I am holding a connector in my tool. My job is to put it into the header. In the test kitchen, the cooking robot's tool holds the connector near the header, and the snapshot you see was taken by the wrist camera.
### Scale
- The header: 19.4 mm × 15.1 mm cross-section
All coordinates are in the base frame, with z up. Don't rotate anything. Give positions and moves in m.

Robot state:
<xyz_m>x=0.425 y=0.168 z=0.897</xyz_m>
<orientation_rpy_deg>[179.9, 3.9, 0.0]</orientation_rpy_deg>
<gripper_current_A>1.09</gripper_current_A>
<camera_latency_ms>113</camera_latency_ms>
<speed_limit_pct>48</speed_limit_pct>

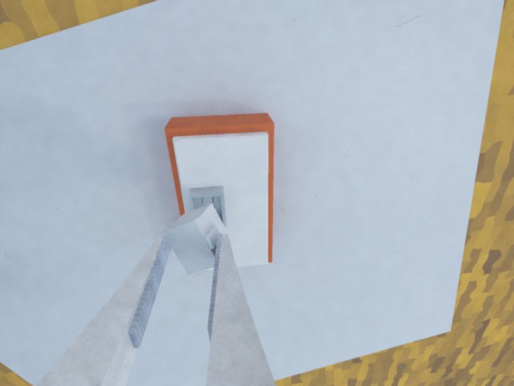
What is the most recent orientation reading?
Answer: [179.9, 3.9, 0.0]
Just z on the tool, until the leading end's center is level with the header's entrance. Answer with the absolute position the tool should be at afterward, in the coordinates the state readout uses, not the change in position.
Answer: x=0.425 y=0.168 z=0.865
